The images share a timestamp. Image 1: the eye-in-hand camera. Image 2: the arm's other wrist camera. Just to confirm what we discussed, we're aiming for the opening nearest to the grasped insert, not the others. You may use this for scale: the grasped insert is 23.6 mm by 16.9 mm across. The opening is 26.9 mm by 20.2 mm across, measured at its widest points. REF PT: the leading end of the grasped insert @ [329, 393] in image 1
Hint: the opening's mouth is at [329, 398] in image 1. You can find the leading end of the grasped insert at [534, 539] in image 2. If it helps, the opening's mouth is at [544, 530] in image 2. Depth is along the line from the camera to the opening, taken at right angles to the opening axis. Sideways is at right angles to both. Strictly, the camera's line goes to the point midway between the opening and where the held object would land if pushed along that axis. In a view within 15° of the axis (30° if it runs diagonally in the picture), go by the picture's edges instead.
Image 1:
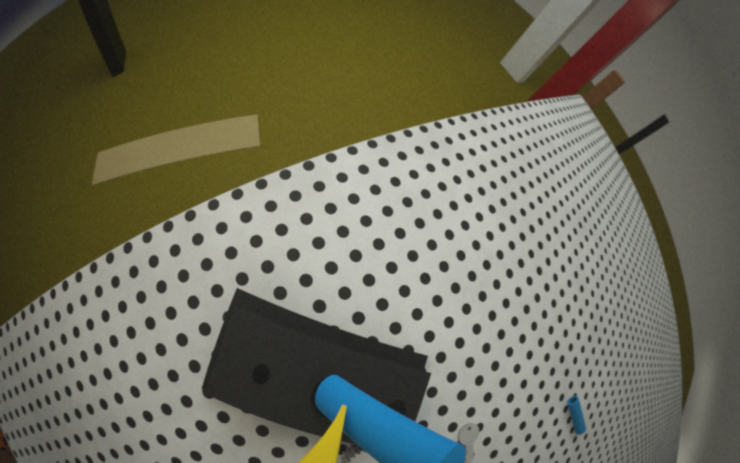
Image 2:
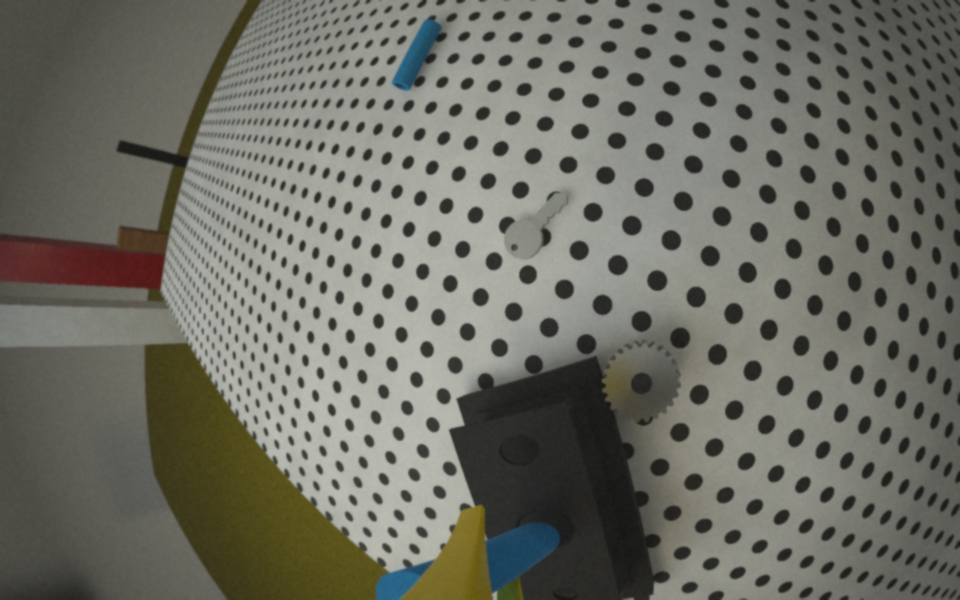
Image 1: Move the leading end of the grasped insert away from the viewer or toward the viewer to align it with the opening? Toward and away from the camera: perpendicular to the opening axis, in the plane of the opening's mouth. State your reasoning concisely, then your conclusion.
Image 1: tip at [329, 393], opening at [329, 398]
Image 2: tip at [534, 539], opening at [544, 530]
Let g be the gap along the axis, d the offset away from image 1's camera, and s the offset to the right in image 1
s ≈ 1.0 mm
In image 1 it looks -2.6 mm out along the axis: 0.31 g + 0.95 d - 0.01 s = -2.6
In image 2 it looks 6.0 mm out along the axis: 0.6 g - 0.78 d - 0.16 s = 6.0
Solving: g = 4.7 mm, d = -4.3 mm
Answer: away
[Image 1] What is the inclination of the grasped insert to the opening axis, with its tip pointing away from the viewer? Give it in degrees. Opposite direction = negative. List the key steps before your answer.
Tip at [329, 393]
50 mm back along its center line: [383, 434]
If it were straight, that would be at [345, 425]
The difference has a component of 26.3 px away from the viewer
At about 2.07 px/mm, that's 26.3 / 2.07 = 12.7 mm
Its rear end leans asin(12.7 / 50) = 15° that way, so its tip points toward the viewer
Answer: -15
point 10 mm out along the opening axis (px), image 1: [332, 403]
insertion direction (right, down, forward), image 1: [-0.26, 0.30, 0.92]
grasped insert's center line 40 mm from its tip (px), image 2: [493, 562]
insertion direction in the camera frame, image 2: [0.43, 0.03, 0.90]
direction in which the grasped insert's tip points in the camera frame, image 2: [0.49, 0.37, 0.79]
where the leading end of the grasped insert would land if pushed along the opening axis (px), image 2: [537, 534]
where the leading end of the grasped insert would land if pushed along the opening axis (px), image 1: [328, 391]
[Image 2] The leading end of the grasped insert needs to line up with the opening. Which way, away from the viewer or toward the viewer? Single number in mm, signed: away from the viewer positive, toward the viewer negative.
-4.0
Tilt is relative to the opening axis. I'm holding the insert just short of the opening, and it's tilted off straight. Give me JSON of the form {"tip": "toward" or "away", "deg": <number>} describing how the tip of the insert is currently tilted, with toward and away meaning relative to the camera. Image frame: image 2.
{"tip": "away", "deg": 18}
